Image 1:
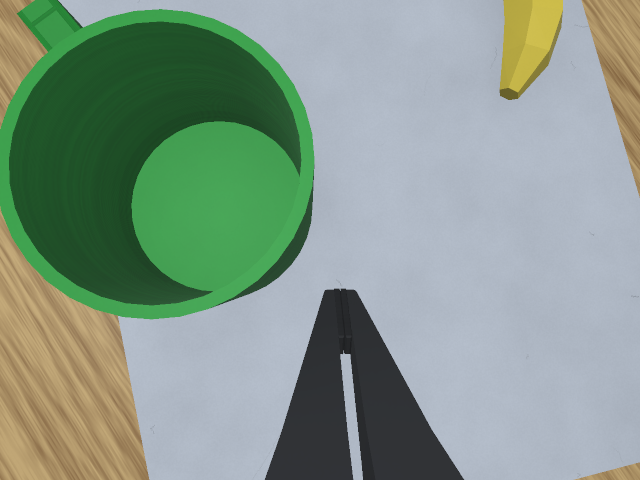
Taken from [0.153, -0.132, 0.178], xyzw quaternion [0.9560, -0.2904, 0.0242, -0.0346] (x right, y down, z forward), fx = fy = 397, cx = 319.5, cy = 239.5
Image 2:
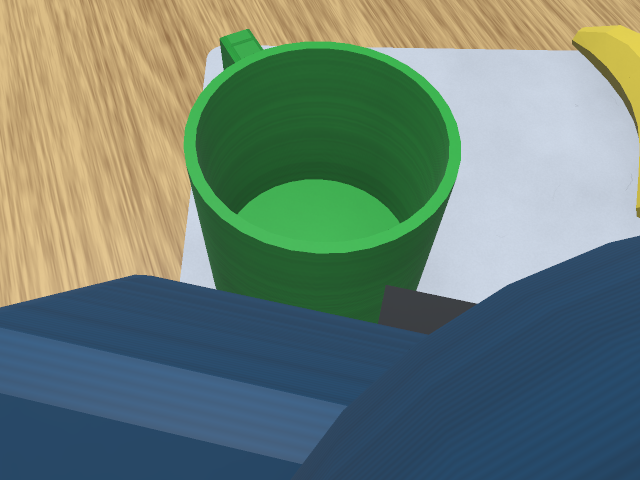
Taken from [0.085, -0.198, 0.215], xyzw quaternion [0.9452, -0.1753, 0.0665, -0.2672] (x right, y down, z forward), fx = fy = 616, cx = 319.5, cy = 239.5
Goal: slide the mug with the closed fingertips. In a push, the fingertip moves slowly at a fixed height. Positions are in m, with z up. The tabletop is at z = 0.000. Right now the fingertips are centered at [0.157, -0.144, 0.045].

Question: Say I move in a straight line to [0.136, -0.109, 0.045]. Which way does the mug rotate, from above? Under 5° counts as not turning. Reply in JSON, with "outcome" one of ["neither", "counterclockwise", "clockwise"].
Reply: {"outcome": "clockwise"}

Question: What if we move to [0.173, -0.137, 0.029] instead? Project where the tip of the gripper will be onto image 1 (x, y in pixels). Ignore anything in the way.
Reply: [362, 252]
